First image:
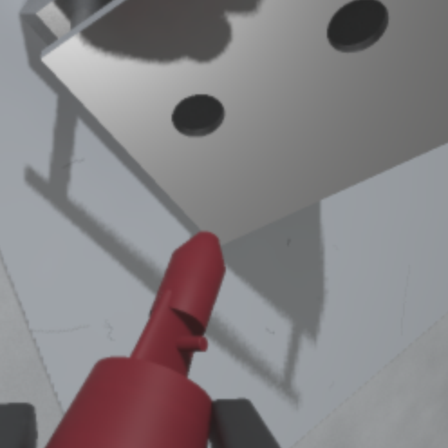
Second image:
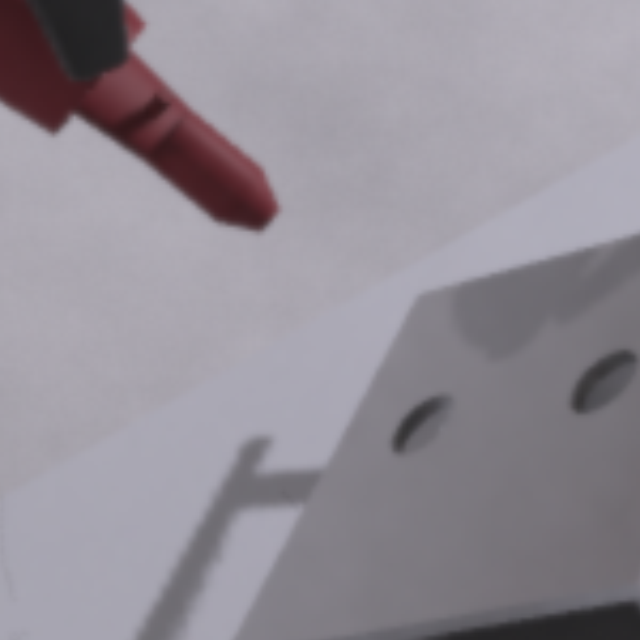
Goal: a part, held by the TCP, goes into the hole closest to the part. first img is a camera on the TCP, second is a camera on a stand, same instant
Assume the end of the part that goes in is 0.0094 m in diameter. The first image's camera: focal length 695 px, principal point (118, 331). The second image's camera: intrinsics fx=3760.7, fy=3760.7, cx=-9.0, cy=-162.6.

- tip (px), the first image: (207, 238)
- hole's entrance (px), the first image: (198, 116)
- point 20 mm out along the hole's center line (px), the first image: (206, 187)
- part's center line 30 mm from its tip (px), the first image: (151, 394)
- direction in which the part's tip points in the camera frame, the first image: [0.34, -0.84, 0.42]
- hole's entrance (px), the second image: (422, 424)
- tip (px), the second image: (270, 221)
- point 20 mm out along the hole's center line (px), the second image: (329, 323)
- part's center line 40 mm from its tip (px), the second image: (37, 27)
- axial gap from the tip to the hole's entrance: 35.6 mm
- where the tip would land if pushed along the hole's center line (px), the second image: (437, 403)
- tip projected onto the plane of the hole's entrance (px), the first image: (192, 102)
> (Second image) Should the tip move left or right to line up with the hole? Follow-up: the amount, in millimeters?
left, 3.4 mm
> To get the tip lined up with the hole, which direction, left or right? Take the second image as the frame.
left
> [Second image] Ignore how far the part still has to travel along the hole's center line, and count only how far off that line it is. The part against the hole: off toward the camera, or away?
away
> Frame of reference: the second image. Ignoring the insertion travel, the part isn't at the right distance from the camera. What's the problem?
It's too far from the camera.
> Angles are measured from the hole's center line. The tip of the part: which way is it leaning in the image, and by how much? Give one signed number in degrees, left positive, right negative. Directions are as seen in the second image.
-8°
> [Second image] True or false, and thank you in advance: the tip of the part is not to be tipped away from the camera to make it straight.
False
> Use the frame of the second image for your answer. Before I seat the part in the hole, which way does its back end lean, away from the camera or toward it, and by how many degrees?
Away from the camera, by 21 degrees.
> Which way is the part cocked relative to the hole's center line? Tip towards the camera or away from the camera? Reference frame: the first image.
towards
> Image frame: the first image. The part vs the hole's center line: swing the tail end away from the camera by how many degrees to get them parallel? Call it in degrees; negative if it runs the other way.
-3
